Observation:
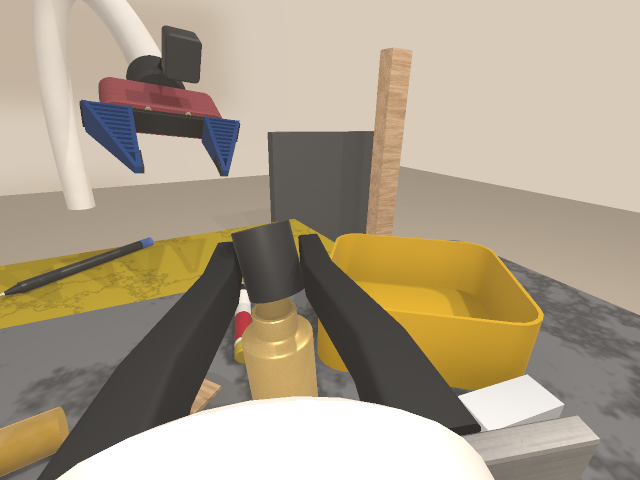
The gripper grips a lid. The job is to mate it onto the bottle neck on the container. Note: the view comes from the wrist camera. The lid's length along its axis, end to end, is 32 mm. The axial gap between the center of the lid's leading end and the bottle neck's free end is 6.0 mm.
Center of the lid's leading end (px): (278, 292)
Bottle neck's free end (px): (273, 308)
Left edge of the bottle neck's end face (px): (252, 312)
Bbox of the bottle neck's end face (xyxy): [252, 296, 295, 322]
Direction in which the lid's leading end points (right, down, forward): [0.23, 0.96, 0.13]
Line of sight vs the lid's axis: 76 deg
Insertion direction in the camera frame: [0.05, 0.91, 0.41]
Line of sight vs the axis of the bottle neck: 56 deg
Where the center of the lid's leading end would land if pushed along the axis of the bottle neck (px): (279, 303)
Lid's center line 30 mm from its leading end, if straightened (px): (270, 232)

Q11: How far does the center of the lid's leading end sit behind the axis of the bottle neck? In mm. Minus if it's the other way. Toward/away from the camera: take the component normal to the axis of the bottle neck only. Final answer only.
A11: 3

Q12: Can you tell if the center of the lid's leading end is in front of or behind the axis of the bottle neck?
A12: Behind

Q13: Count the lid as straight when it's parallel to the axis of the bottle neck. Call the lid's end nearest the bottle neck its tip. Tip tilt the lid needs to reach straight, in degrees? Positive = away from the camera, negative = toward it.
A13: +18°

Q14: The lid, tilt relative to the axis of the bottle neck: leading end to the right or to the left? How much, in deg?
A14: Right, 7 deg

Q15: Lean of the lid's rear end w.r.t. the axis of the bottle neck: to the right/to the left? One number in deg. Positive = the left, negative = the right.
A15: 7

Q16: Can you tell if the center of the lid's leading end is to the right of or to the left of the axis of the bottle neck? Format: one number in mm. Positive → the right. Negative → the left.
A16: 3
